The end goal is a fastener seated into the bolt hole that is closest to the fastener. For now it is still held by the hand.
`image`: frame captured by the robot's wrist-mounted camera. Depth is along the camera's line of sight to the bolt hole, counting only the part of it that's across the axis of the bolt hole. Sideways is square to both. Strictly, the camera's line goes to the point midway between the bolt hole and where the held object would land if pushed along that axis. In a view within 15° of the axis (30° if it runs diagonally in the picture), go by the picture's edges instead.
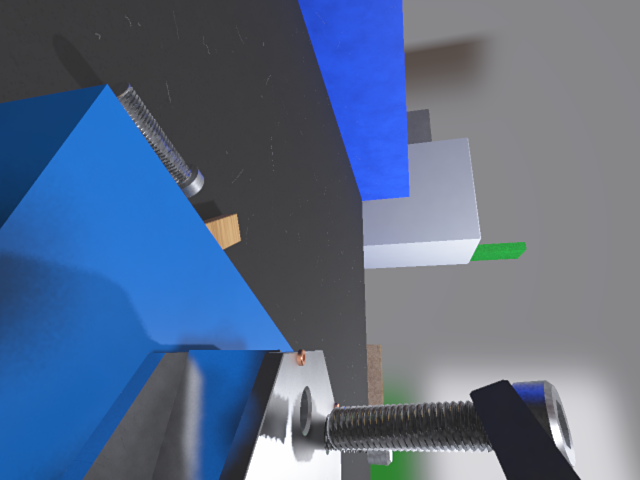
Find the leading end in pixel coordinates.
(337, 427)
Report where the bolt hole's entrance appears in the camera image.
(306, 410)
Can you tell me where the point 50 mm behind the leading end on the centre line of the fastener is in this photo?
(459, 425)
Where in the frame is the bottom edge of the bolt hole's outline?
(305, 431)
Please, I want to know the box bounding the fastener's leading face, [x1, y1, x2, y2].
[327, 408, 347, 448]
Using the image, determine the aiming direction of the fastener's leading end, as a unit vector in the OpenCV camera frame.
[-0.80, 0.27, 0.53]
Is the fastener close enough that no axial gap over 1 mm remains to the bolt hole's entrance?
No
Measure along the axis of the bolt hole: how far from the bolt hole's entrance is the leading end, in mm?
13.9 mm
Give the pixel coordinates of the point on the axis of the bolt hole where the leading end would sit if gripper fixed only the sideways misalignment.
(338, 411)
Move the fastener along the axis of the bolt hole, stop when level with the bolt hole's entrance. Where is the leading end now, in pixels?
(304, 426)
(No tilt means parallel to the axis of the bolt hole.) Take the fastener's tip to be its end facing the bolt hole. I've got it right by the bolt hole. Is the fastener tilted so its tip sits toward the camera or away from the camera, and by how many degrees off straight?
Tip away from the camera, 24°
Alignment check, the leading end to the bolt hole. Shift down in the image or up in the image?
Up
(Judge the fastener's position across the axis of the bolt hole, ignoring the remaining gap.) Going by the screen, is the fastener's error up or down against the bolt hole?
The error is down on the screen.
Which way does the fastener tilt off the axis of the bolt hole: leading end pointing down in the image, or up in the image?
Down
